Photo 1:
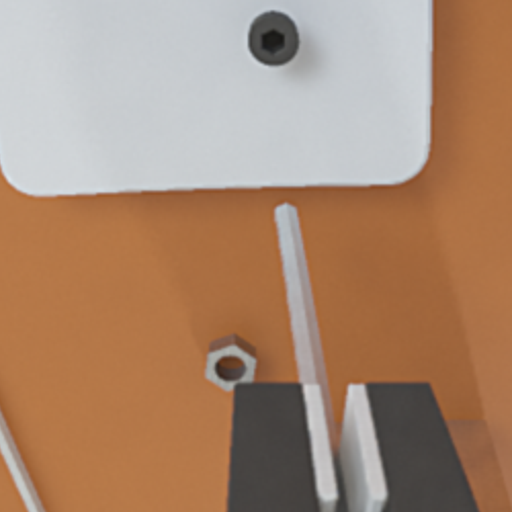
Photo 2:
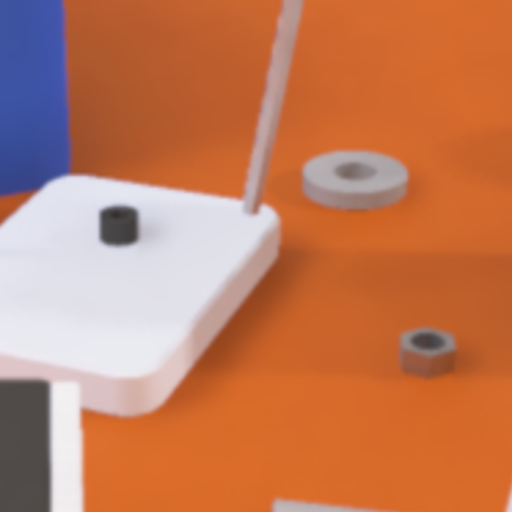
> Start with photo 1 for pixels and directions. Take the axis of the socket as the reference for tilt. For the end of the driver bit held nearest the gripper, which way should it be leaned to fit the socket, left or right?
left
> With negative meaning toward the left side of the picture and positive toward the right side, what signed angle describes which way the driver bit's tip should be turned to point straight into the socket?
+4.2°
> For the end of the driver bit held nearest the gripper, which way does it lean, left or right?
right
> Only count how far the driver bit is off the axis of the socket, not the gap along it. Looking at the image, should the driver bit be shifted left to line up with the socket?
Yes
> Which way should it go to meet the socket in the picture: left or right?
Left
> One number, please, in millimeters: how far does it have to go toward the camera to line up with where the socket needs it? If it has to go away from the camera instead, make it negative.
+28 mm
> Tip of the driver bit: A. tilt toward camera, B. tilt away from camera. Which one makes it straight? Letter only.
B
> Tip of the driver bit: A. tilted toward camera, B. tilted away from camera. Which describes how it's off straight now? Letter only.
A
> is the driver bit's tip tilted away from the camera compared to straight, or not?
no
